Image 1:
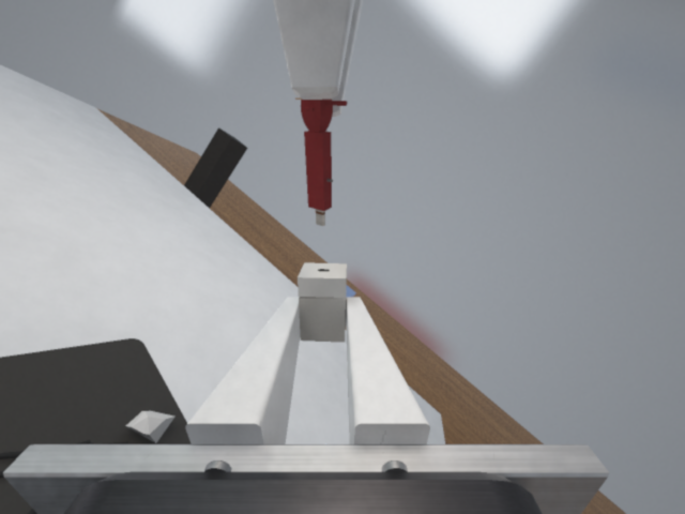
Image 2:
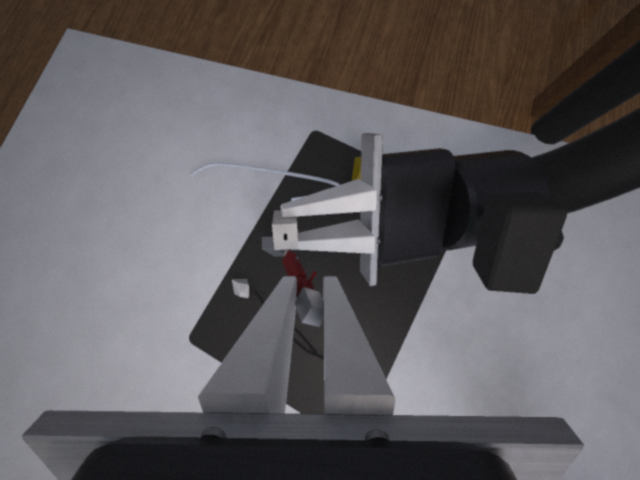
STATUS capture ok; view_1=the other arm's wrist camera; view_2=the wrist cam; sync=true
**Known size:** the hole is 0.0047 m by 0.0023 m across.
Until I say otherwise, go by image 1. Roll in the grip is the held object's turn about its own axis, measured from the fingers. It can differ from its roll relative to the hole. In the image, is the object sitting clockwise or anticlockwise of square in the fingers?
clockwise
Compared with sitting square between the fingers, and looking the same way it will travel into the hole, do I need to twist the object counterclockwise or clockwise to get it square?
counterclockwise
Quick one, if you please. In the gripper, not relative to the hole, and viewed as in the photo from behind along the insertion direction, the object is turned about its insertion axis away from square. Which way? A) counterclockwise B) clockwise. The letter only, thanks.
B
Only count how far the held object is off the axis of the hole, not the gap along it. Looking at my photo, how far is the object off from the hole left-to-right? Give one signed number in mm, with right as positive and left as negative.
-1.0 mm
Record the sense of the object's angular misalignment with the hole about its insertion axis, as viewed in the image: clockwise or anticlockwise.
clockwise
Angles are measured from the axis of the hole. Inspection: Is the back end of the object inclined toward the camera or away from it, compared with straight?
The back end is inclined 12° toward the camera.
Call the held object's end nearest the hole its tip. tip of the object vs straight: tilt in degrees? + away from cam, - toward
+12°
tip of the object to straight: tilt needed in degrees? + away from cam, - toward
-12°
